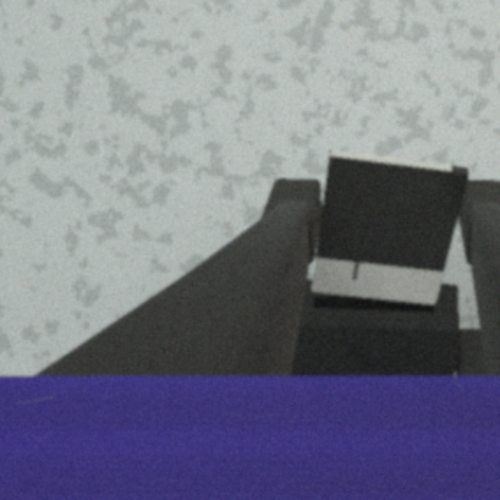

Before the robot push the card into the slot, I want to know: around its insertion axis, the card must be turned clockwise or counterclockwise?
Clockwise
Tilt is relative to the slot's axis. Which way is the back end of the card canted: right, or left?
It's canted right.
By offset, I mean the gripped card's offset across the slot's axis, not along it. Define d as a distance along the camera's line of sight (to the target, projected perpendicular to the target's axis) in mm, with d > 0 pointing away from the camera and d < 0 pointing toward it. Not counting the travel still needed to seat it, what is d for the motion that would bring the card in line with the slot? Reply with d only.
10
